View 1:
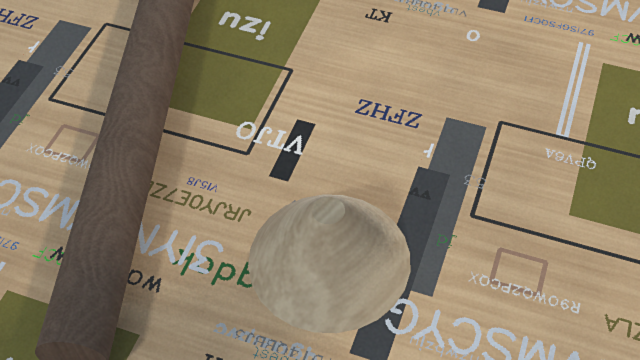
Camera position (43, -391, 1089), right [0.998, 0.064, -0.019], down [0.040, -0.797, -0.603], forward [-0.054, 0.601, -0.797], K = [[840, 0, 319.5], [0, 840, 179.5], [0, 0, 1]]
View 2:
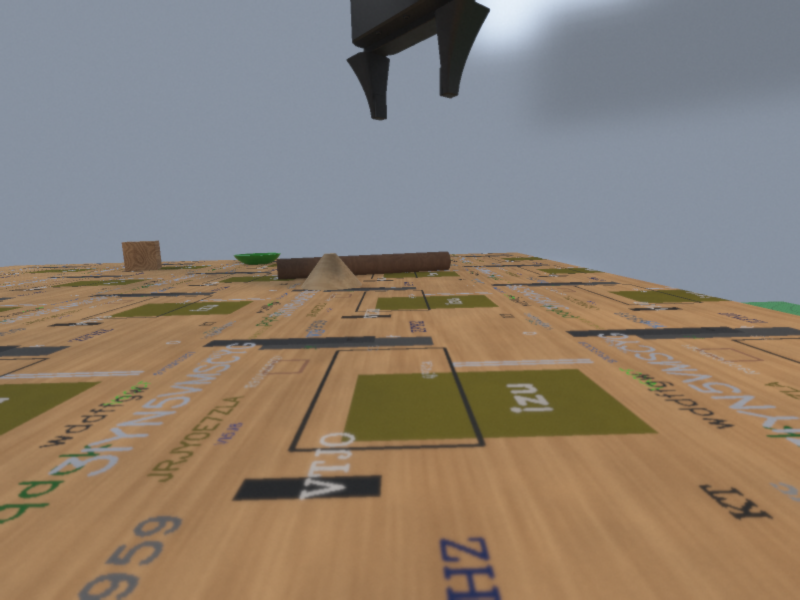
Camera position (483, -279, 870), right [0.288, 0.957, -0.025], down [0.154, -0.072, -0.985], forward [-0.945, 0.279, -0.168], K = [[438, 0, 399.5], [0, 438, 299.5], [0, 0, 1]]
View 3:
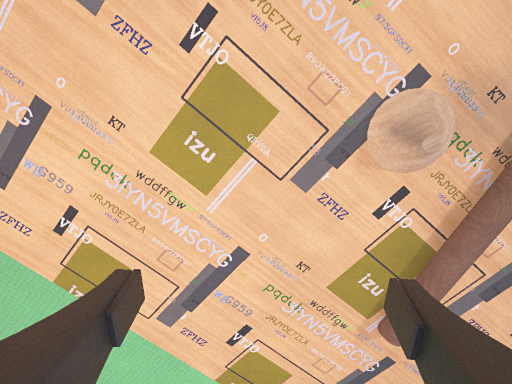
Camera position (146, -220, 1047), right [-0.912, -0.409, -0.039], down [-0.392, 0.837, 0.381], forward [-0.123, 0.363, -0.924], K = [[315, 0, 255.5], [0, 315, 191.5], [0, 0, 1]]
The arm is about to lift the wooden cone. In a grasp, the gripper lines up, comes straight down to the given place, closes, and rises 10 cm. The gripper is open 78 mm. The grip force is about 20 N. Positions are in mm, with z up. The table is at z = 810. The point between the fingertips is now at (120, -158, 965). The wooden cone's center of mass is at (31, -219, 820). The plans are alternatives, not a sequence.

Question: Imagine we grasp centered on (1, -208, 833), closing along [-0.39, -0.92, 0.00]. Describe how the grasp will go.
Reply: The fingers miss it, and close on air.

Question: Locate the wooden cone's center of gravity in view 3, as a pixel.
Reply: (416, 135)

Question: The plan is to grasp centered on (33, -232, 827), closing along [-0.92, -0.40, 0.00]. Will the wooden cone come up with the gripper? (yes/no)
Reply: no
